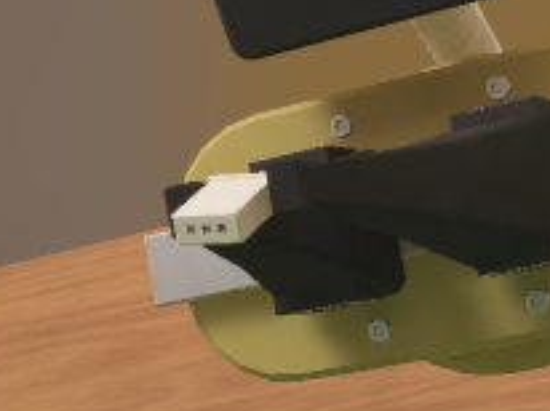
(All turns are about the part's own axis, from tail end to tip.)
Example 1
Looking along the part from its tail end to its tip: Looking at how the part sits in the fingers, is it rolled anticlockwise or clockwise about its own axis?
Anticlockwise
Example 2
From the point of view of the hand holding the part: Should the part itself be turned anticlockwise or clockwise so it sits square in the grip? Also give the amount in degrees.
9 degrees clockwise
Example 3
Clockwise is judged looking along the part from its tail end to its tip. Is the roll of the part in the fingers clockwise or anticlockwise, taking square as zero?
Anticlockwise
